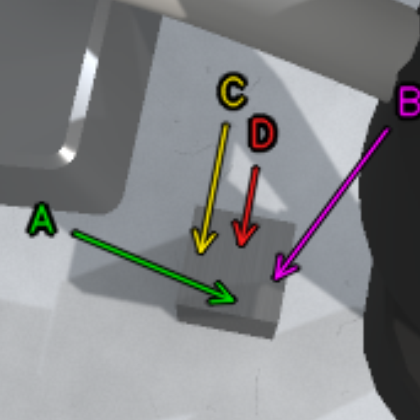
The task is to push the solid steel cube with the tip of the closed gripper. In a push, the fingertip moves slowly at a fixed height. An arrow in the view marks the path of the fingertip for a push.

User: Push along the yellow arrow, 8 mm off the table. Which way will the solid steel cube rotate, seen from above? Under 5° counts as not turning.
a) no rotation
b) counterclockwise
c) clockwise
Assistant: b

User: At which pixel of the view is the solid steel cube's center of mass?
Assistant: [235, 274]

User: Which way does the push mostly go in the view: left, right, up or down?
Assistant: down

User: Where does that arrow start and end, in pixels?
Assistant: From [225, 125] to [200, 251]
